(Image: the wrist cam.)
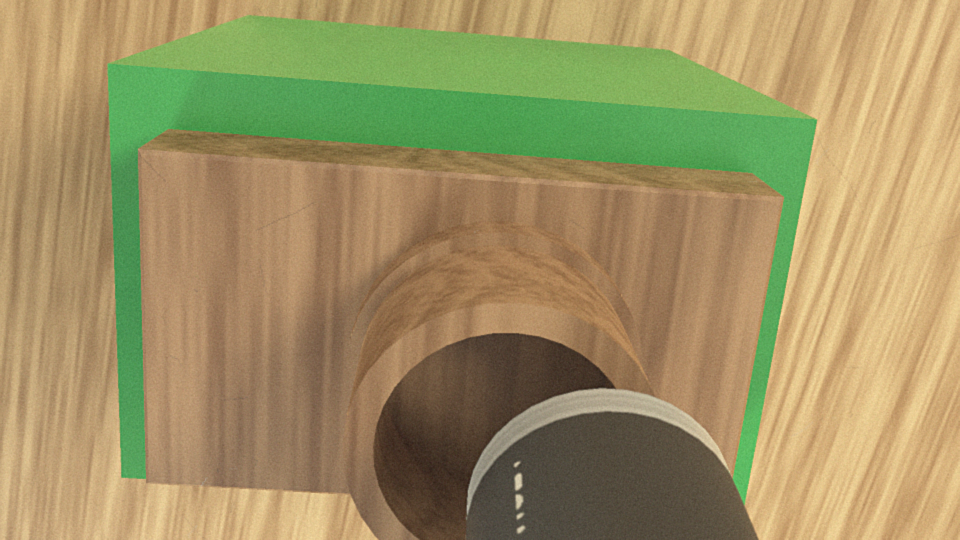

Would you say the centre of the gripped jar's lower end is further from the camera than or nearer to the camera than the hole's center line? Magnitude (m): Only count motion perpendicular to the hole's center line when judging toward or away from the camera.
0.0040 m further
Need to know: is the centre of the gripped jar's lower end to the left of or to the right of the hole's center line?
Right
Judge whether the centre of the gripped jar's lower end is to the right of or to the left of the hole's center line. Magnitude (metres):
0.0111 m right
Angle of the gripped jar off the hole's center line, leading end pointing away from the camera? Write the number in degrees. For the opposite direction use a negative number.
-2
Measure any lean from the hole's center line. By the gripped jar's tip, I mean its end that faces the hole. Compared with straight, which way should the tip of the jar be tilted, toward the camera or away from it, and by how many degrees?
Away from the camera, 2°
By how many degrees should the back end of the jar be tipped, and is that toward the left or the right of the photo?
3°, toward the right.
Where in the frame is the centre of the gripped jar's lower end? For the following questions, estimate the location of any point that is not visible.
(597, 497)
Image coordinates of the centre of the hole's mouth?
(503, 453)
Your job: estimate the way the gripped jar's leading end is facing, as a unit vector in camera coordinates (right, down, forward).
[0.01, -0.35, 0.94]
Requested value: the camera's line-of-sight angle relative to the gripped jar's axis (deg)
34
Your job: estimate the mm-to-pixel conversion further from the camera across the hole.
6.5
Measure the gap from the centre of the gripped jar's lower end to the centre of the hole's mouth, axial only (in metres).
0.0086
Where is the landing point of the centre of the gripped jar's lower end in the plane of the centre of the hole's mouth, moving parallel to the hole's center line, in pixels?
(588, 464)
